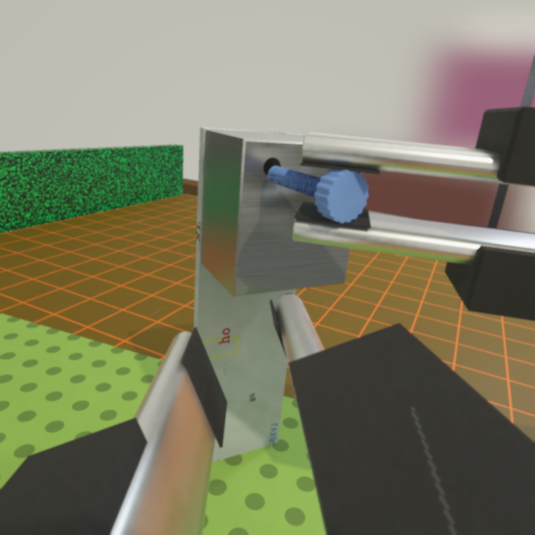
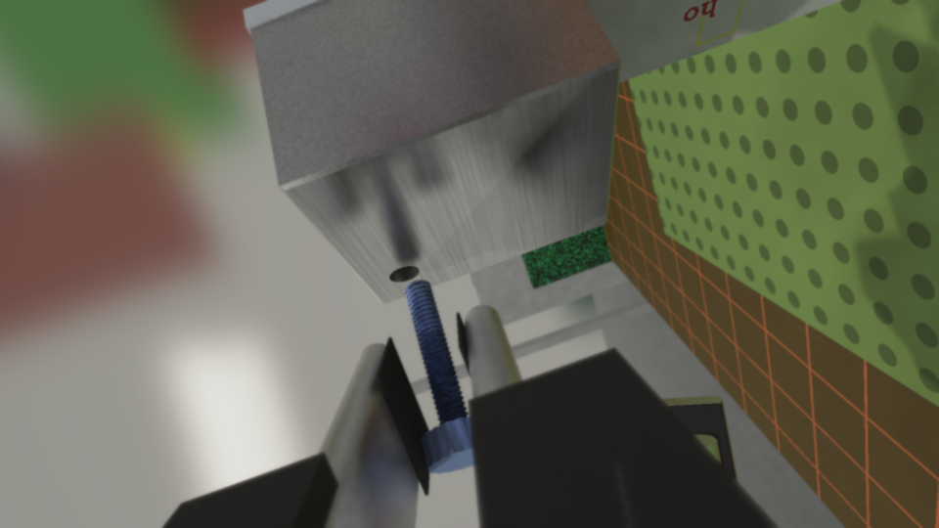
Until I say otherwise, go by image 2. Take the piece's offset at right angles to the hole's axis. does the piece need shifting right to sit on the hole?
no

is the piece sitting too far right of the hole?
yes

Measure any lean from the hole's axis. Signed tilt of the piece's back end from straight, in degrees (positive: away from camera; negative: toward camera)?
-4°
